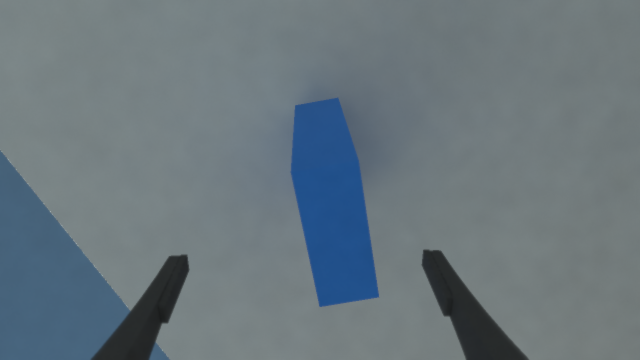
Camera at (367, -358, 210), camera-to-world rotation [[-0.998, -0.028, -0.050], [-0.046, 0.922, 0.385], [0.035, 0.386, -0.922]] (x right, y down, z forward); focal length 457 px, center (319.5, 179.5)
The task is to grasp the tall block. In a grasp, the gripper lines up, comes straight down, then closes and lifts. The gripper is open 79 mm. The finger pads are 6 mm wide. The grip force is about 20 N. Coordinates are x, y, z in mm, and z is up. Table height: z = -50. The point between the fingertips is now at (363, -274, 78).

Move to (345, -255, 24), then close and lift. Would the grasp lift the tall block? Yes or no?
Yes
